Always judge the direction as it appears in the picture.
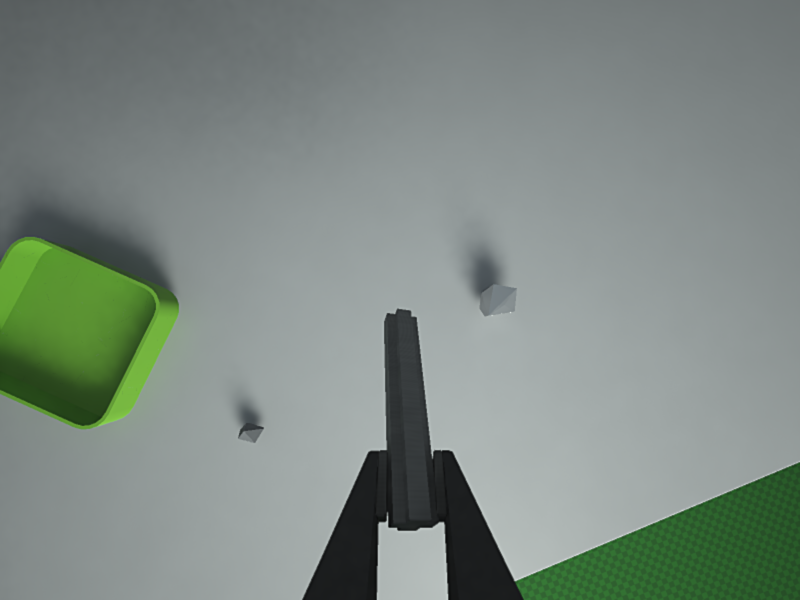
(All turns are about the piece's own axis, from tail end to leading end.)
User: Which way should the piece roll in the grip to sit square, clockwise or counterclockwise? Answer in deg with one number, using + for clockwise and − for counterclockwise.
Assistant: -16
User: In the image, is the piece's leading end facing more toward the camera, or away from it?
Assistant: Away
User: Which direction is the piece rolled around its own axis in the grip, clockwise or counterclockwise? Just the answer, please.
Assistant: Clockwise
